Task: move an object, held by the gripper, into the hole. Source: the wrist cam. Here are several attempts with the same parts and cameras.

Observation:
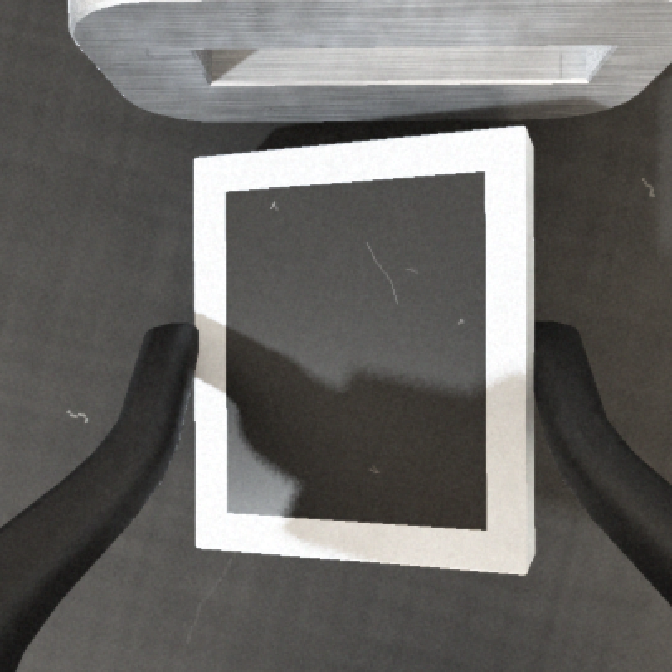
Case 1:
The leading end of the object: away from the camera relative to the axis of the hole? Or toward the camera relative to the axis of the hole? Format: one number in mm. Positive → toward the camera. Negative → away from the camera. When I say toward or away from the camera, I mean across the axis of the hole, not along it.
-12.9
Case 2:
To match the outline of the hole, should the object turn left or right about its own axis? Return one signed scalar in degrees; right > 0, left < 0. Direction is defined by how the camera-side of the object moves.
18
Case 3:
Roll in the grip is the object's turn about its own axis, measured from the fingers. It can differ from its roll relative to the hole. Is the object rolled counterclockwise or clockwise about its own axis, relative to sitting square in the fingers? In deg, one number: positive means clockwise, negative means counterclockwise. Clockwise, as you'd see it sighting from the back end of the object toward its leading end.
-18
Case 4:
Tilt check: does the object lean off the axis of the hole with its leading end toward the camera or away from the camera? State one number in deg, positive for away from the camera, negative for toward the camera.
0
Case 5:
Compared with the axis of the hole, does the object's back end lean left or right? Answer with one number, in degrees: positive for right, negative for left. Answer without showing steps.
0
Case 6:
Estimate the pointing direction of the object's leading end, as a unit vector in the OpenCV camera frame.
[0.00, -1.00, -0.01]

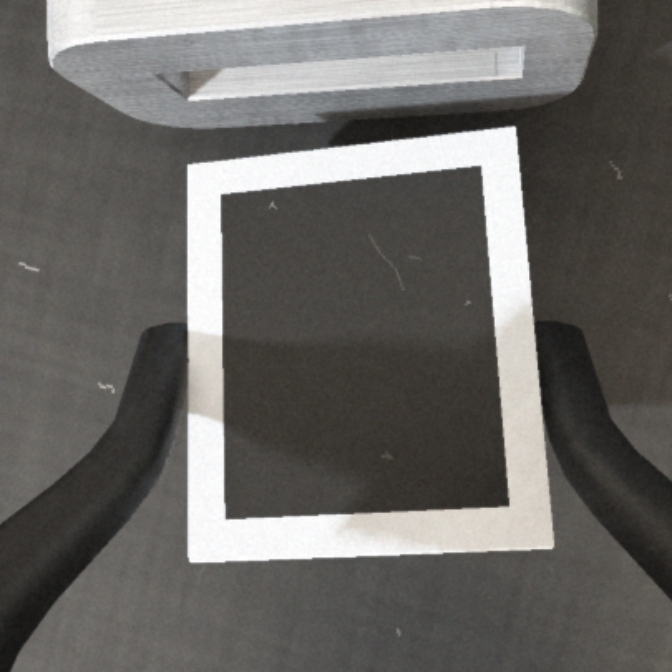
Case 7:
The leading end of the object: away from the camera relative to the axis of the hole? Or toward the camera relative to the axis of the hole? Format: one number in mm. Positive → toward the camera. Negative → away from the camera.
-6.9
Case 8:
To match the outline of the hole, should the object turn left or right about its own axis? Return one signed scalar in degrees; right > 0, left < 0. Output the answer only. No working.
-2
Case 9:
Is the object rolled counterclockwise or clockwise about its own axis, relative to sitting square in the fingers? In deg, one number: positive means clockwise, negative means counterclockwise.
-8
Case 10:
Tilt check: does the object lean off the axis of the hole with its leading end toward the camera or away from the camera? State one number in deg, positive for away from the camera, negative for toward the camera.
13
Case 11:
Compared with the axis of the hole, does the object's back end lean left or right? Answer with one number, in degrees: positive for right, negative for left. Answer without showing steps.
2
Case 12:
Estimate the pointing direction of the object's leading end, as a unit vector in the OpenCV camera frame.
[-0.04, -0.98, 0.20]

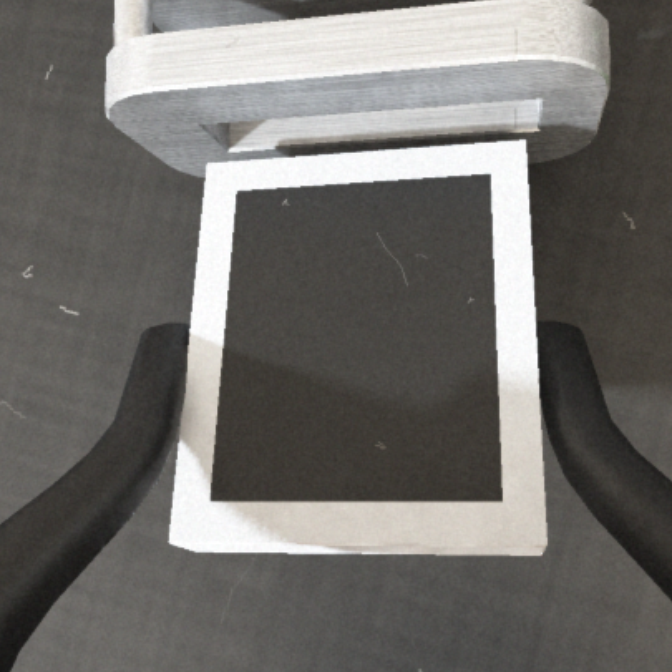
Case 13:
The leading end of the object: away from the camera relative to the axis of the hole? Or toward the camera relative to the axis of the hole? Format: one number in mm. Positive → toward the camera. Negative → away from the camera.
-2.5
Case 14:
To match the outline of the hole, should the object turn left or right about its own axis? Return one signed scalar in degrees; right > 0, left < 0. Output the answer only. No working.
-2
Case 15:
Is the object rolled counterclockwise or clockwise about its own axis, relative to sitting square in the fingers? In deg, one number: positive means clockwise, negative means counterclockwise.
-9
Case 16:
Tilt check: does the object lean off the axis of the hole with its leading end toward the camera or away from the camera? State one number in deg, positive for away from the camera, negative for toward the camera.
15
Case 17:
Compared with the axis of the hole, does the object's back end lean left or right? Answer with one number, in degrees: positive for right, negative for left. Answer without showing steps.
-1
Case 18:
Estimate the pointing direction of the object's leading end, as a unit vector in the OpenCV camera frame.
[0.03, -0.94, 0.33]

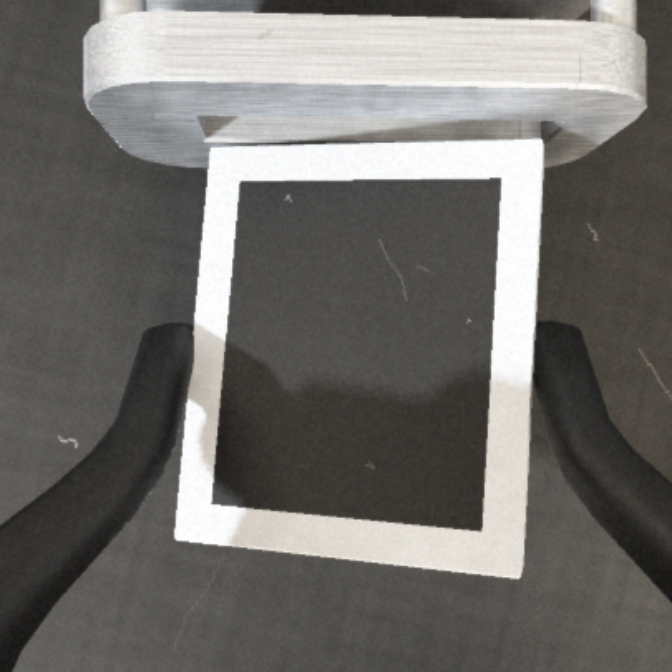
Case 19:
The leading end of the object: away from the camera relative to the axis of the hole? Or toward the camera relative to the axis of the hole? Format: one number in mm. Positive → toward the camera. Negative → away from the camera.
-4.9
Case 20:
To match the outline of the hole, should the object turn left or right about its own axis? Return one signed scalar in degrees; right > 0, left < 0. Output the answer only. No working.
18
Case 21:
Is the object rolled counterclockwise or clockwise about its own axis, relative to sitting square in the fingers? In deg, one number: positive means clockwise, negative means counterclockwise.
-13
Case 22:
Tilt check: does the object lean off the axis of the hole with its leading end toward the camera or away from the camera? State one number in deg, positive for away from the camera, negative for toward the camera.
6
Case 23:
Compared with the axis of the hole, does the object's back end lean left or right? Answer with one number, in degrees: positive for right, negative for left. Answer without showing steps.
-4
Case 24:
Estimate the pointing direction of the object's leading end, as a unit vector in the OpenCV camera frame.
[0.07, -0.99, 0.09]
